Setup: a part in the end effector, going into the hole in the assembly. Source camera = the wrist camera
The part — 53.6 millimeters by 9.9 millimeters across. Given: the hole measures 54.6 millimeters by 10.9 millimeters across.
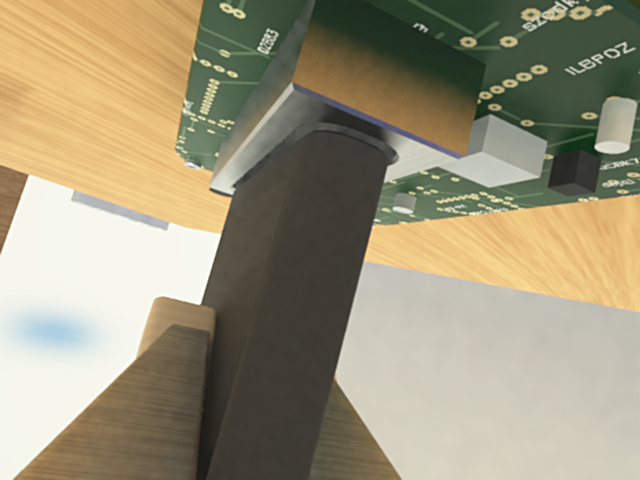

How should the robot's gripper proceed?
It's lined up and straight, so slide it straight in.
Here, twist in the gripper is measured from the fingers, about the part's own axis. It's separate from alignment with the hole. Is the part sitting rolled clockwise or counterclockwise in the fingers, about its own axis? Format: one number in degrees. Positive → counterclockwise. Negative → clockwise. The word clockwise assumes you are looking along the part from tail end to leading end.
0
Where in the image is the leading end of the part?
(288, 179)
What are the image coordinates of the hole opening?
(289, 178)
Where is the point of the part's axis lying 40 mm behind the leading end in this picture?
(216, 437)
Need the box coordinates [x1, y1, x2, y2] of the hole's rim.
[231, 125, 394, 204]
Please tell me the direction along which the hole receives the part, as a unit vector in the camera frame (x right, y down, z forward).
[0.26, -0.96, 0.12]
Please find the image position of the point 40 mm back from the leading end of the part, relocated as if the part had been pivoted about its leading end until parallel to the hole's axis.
(216, 437)
